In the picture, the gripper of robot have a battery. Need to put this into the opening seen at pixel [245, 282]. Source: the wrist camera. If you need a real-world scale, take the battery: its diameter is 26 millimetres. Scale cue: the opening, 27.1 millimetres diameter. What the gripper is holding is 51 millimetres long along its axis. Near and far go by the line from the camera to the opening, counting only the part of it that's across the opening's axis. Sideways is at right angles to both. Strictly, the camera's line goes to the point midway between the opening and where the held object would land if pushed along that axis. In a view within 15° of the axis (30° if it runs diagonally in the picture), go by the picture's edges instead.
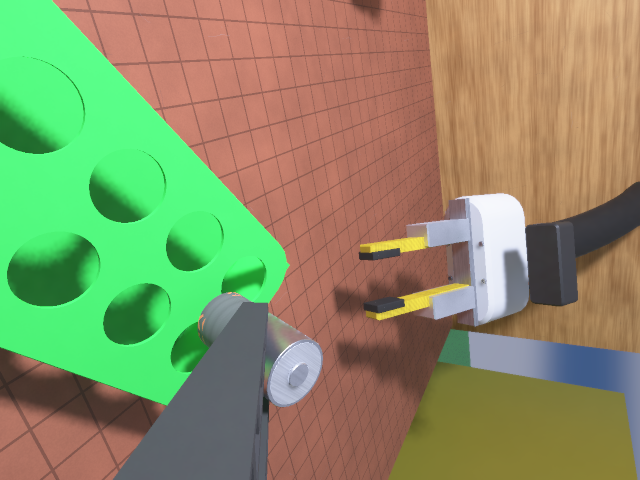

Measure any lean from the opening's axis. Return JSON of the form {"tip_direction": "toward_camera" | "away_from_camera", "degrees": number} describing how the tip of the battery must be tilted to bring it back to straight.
{"tip_direction": "toward_camera", "degrees": 4.5}
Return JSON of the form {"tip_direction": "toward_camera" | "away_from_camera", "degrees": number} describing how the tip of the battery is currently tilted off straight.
{"tip_direction": "away_from_camera", "degrees": 4.5}
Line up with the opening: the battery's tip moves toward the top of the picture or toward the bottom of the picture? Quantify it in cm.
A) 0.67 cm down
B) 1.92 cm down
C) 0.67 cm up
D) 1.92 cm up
D
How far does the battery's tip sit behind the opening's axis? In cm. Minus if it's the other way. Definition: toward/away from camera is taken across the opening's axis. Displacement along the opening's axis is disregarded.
-0.89
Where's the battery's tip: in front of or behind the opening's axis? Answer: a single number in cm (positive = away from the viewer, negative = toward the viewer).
-0.89
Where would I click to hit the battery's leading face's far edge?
[243, 330]
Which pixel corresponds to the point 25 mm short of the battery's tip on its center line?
[256, 343]
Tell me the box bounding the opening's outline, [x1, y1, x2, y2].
[221, 256, 266, 308]
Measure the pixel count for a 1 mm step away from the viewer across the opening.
1.5
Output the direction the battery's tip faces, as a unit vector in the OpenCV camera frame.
[-0.67, -0.25, 0.69]
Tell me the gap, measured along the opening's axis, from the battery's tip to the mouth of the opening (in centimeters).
1.15
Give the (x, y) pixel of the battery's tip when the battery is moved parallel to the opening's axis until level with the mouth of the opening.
[210, 309]
